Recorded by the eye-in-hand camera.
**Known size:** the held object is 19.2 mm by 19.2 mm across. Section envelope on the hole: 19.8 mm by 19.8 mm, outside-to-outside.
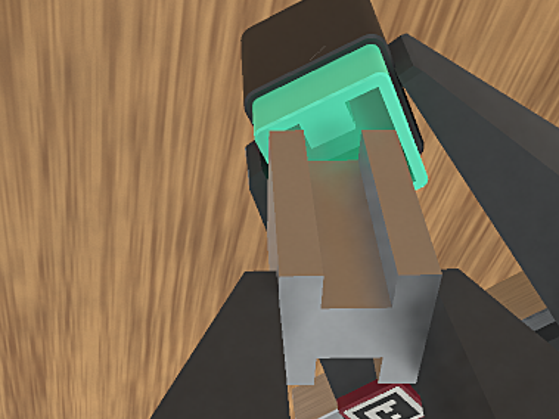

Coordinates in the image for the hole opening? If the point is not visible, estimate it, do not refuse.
(343, 160)
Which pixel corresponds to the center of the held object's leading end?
(327, 184)
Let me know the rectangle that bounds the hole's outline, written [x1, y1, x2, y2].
[272, 92, 412, 219]
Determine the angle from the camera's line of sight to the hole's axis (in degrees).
32.1 deg
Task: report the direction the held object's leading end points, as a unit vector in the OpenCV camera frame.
[-0.03, -0.71, 0.71]
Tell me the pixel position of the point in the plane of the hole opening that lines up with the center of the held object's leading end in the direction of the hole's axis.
(321, 149)
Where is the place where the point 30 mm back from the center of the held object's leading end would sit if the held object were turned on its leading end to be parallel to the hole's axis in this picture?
(351, 312)
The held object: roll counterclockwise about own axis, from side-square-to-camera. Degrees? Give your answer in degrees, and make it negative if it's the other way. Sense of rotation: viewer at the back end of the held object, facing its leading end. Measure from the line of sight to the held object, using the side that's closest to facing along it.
-12.3
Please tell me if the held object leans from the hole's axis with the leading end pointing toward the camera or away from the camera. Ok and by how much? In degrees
Away, 0.2 deg
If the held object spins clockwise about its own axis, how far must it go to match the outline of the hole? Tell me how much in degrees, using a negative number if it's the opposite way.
-26.9
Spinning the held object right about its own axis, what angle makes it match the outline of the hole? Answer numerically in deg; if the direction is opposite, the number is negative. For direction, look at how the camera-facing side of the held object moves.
-26.9
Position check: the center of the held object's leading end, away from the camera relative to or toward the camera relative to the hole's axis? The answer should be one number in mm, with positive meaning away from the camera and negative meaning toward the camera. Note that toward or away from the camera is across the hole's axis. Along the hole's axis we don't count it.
-3.1
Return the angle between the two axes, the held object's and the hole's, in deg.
0.7 deg
